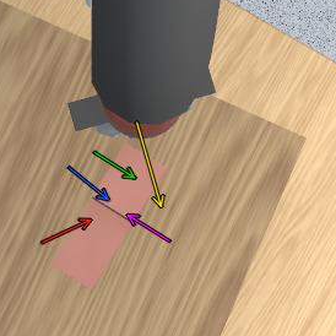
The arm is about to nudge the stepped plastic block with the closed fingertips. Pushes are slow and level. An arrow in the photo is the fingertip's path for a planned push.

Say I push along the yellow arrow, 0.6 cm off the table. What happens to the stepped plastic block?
It slides, and turns clockwise by about 30° (seen from above).
